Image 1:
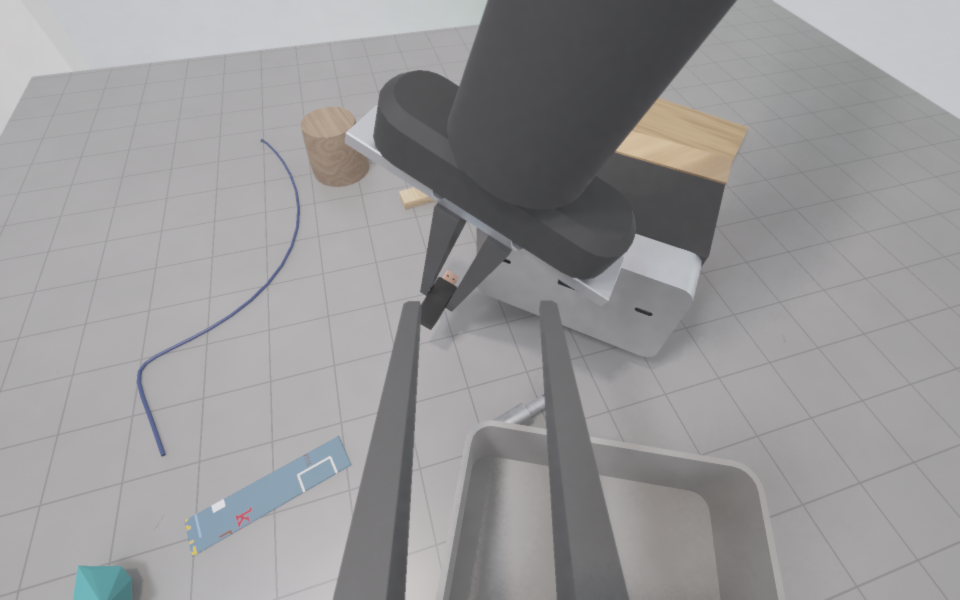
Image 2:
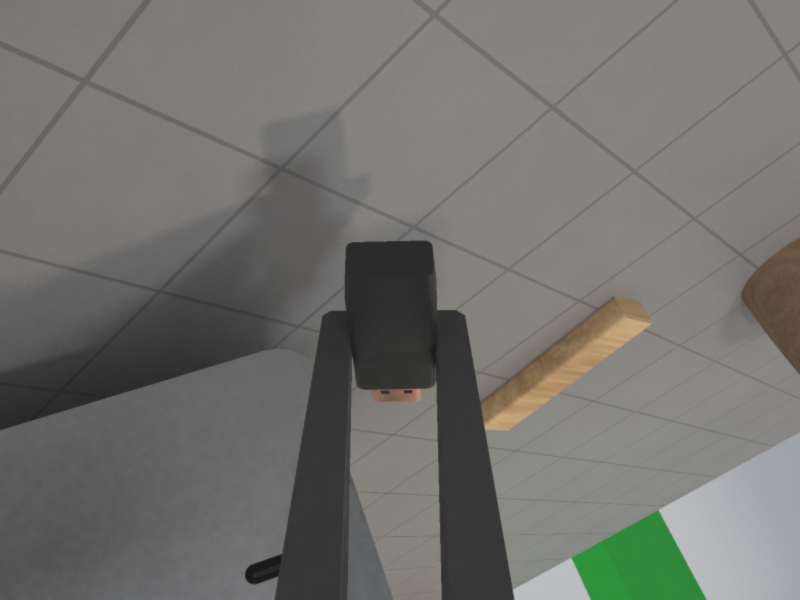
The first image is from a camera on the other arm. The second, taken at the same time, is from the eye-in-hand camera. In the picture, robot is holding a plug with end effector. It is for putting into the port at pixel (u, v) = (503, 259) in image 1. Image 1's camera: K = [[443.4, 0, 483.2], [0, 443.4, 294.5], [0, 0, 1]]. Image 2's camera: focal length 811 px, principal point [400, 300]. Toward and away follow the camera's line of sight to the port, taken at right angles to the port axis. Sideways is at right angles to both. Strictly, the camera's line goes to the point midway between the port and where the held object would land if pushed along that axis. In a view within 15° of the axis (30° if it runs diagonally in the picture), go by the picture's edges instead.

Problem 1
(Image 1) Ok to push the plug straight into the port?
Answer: Not yet. Swing the plug's tail end 4° towards the camera, pivoting on its leading end. Roll it 19° counterclockwise, as seen from its tail end. Shift the plug 19.0 mm right and 24.7 mm towards the camera. Then slide it straight in.
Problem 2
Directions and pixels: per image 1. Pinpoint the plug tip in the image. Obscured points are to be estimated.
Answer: [452, 274]
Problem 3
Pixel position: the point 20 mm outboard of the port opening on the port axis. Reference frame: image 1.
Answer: [487, 287]
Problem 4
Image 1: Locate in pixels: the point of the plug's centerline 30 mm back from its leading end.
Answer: [427, 316]
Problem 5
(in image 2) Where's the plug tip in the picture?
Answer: [397, 395]
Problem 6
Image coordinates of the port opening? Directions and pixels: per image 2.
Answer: [273, 567]
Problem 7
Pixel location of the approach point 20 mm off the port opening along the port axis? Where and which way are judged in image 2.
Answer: [254, 527]
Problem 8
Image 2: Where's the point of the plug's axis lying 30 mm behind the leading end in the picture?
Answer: [390, 280]
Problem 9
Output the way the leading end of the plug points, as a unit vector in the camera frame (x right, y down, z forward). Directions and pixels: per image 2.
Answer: [0.03, 0.59, 0.80]
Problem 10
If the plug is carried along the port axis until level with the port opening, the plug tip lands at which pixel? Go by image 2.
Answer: [397, 417]
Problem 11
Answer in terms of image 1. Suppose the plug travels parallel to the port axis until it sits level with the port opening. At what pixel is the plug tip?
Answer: [459, 263]
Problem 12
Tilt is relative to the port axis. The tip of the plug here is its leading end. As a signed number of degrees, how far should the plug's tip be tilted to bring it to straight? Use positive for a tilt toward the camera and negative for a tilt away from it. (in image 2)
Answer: -4°
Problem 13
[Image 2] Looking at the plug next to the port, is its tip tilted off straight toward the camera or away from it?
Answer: Its tip is tilted off toward the camera.
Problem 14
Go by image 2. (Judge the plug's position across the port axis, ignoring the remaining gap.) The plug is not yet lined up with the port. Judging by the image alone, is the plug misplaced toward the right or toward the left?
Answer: Toward the right
